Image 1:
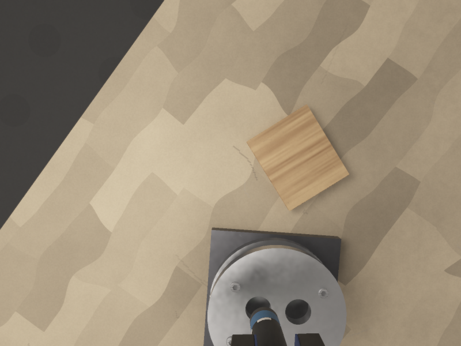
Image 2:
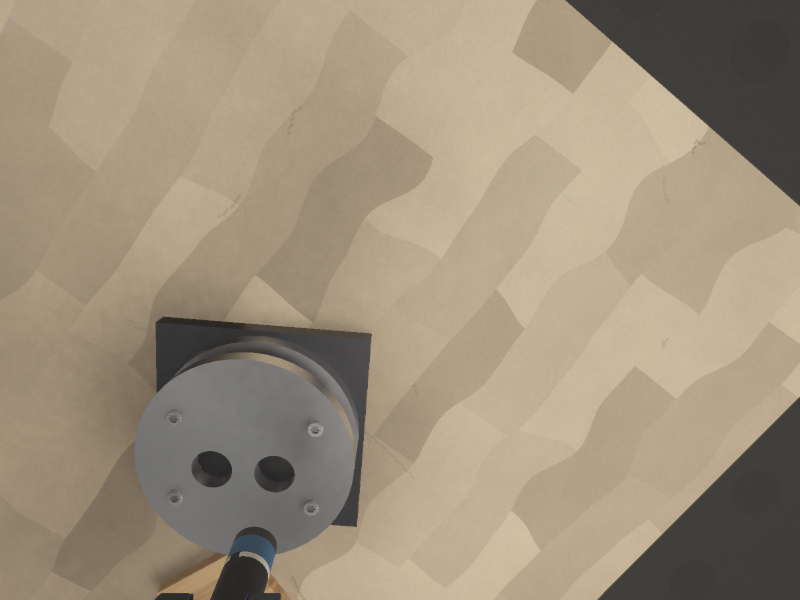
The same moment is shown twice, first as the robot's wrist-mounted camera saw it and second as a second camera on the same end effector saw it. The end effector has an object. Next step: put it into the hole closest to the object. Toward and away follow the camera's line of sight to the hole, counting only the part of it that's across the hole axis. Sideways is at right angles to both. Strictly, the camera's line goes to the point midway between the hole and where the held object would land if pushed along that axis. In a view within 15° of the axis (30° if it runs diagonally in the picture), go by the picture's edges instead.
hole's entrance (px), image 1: (258, 309)
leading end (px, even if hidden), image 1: (264, 320)
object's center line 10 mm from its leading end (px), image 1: (266, 333)
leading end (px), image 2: (255, 544)
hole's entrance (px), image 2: (274, 474)
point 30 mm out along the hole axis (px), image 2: (248, 542)
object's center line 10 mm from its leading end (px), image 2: (245, 572)
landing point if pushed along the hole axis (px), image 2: (274, 492)
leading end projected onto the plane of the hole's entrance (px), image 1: (258, 296)

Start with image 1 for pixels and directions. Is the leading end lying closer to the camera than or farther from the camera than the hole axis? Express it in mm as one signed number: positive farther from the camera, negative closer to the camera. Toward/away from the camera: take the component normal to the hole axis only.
-5

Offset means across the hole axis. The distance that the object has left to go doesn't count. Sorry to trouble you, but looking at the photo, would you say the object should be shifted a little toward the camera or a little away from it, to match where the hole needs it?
away

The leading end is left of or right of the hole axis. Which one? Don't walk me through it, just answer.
right

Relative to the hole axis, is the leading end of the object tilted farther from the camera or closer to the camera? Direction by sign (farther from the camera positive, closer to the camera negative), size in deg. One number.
1.3
